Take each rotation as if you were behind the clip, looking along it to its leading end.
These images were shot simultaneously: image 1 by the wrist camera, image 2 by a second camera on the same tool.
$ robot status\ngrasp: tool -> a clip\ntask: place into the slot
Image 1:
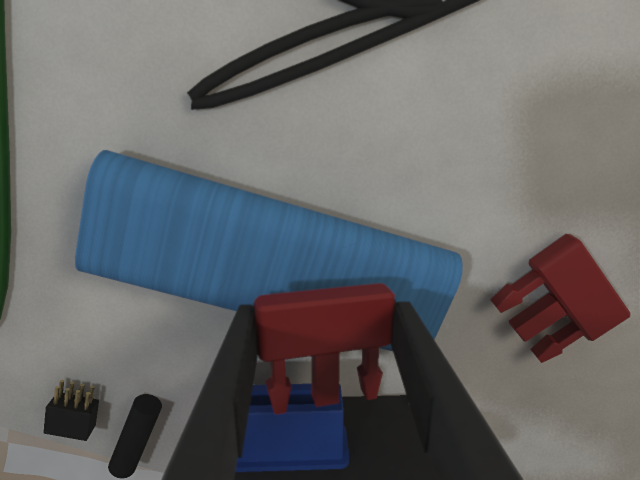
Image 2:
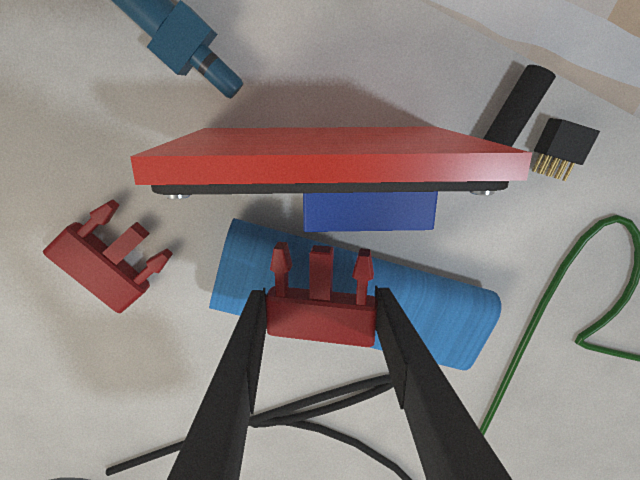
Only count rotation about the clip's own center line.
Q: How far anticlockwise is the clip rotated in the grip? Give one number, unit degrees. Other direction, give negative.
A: 12
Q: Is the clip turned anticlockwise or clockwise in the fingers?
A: Anticlockwise
